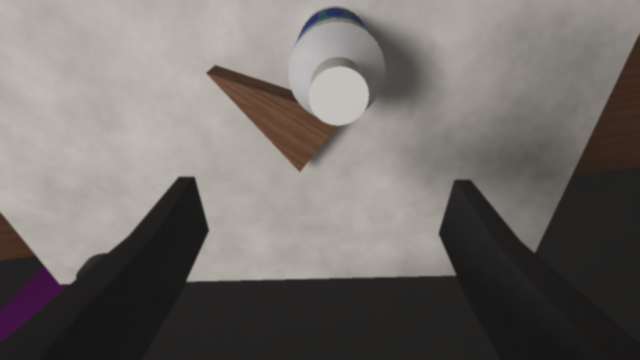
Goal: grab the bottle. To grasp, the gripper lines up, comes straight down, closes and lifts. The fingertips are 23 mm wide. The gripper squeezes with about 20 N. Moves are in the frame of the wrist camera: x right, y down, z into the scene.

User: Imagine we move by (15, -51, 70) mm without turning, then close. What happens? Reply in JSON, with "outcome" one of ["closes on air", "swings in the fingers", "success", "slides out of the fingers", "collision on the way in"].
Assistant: {"outcome": "success"}
